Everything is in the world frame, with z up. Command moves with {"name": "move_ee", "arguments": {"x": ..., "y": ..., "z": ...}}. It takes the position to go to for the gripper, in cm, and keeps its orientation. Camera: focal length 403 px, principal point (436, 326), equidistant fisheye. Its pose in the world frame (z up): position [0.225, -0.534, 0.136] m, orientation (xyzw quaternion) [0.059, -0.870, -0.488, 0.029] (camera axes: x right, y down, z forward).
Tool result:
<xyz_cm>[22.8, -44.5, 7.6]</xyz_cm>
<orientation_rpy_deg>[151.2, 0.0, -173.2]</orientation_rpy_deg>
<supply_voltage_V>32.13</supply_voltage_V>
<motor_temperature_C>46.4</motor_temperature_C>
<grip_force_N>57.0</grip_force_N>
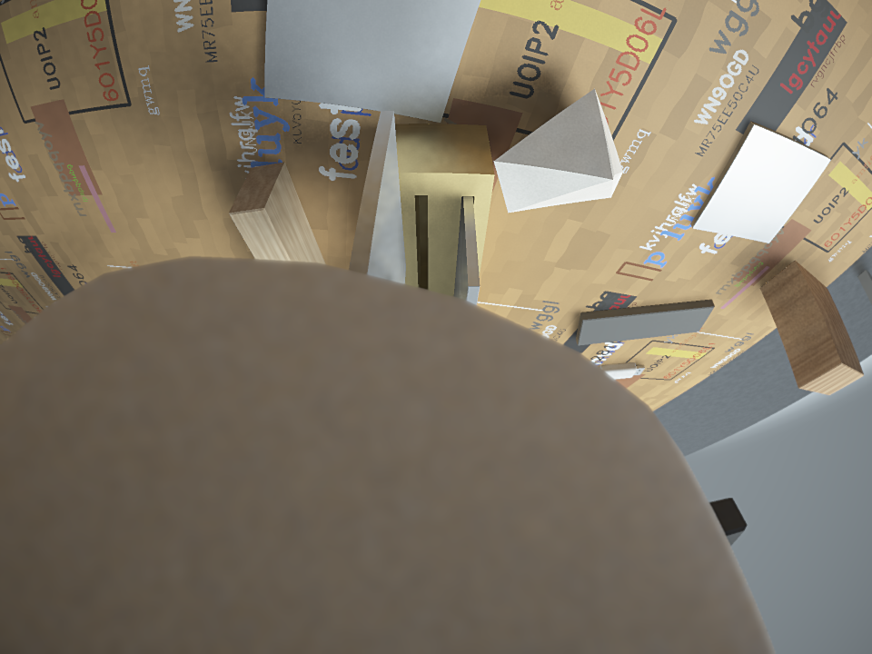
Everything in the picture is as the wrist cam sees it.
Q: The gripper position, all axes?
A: [22.8, -44.5, 7.6]
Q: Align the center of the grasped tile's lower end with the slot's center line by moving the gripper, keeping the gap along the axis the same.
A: {"name": "move_ee", "arguments": {"x": 21.5, "y": -40.5, "z": 7.6}}
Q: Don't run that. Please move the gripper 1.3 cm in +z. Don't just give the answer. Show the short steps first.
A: Now at [22.8, -44.5, 7.6]
Move by [0.0, 0.0, 1.3]
x: 22.8 + 0.0 = 22.8
y: -44.5 + 0.0 = -44.5
z: 7.6 + 1.3 = 8.9
So: {"name": "move_ee", "arguments": {"x": 22.8, "y": -44.5, "z": 8.9}}
